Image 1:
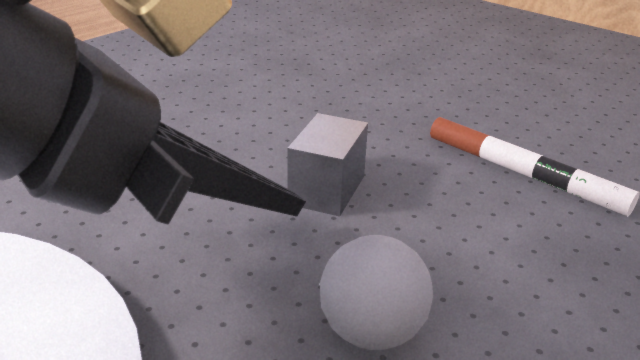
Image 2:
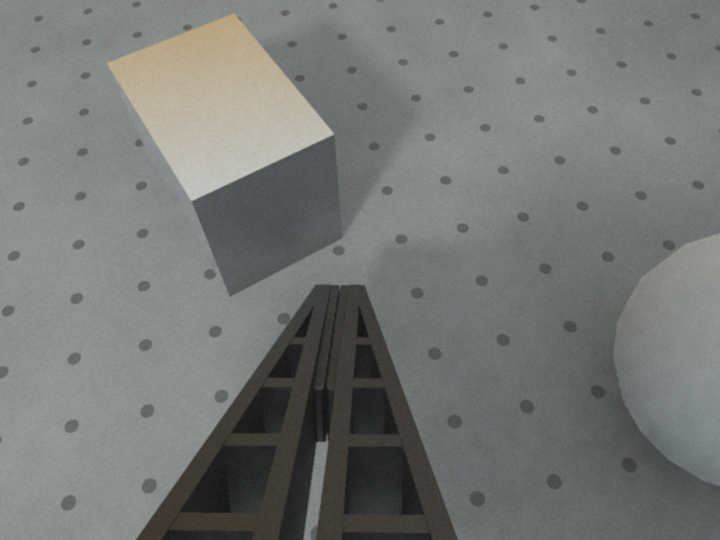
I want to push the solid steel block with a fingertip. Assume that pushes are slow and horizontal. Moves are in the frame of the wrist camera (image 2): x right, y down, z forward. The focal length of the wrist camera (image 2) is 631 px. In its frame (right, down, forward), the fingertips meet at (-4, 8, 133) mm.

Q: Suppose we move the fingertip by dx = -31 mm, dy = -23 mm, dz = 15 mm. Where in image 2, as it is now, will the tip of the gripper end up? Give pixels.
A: (212, 203)

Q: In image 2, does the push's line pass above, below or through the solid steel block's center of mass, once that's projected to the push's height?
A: Below it

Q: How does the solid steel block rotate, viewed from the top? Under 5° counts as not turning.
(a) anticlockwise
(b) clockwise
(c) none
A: b

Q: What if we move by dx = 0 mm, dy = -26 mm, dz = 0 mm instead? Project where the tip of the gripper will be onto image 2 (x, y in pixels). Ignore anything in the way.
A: (340, 183)
